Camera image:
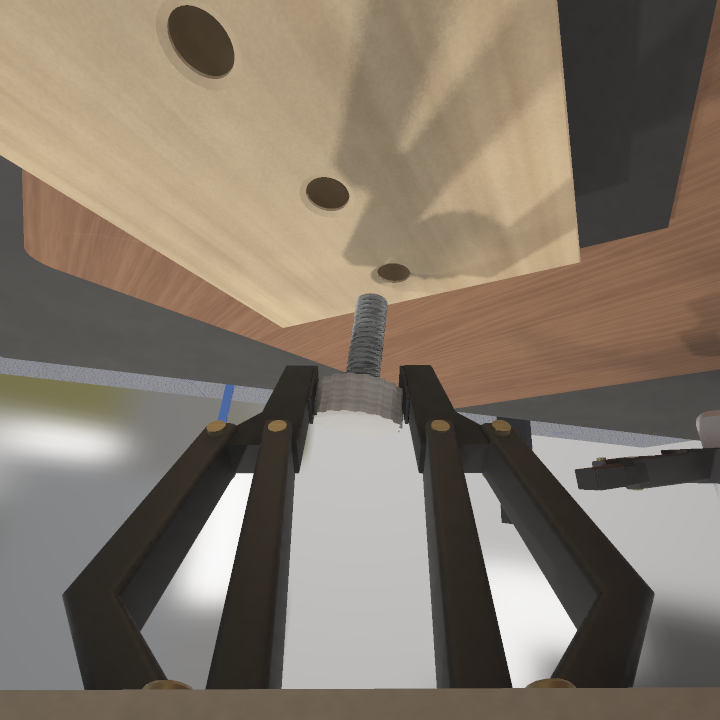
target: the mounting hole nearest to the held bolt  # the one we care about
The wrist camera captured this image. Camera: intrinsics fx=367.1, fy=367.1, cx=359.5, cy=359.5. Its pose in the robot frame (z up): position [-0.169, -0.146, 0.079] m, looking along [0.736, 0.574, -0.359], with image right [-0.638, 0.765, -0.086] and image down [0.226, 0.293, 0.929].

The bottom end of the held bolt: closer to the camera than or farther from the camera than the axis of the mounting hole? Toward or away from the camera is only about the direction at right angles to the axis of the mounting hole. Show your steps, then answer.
Tip at (372, 302), mounting hole at (393, 275)
Gap along the axis ≈ 9.5 mm
Pushed straight in, it lands at (374, 280)
Its miss has a component of 5.8 px farther from the camera
Scale that way ≈ 1.53 px/mm
Offset = 5.8 / 1.53 = 3.8 mm
Answer: Farther

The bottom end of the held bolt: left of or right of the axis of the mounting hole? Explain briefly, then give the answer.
Tip at (372, 302), mounting hole at (393, 275)
Gap along the axis ≈ 9.5 mm
Pushed straight in, it lands at (374, 280)
Its miss has a component of 19.0 px left
Scale that way ≈ 2.67 px/mm
Offset = 19.0 / 2.67 = 7.1 mm
Answer: Left

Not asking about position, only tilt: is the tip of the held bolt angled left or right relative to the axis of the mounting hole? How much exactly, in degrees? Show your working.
Tip at (372, 302)
30 mm back along its center line: (362, 376)
If it were straight, that would be at (365, 378)
The difference has a component of 3.0 px left
At about 2.95 px/mm, that's 3.0 / 2.95 = 1.0 mm
Its back end leans asin(1.0 / 30) = 2° that way, so its tip points right
Answer: 2 deg right

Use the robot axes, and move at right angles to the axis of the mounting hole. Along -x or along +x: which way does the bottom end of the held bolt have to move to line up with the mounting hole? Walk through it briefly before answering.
Move right ≈ 7.1 mm, along [-0.65, 0.76, 0.00]
Move farther from the camera ≈ -3.8 mm, along [0.76, 0.65, 0.00]
x: 7.1 × -0.65 + -3.8 × 0.76 = -7.5 mm
Answer: -x

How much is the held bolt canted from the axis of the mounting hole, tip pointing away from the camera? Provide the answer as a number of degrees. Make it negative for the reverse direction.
4

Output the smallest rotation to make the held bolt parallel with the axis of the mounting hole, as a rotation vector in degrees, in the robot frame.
[-4, 2, 0]

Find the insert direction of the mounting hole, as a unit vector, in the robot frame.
[0.00, 0.00, -1.00]

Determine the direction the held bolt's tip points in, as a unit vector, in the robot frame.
[0.03, 0.07, -1.00]

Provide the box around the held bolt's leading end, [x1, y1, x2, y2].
[356, 292, 387, 310]

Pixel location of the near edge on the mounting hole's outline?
(394, 265)

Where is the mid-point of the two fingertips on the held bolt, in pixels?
(358, 377)

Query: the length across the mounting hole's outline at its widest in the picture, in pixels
33

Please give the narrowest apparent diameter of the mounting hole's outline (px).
19

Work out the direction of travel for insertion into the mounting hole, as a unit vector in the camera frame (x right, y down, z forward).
[0.09, -0.93, 0.36]

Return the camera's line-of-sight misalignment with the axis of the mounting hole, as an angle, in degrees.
56

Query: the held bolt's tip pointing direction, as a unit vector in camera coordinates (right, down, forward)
[0.12, -0.90, 0.43]
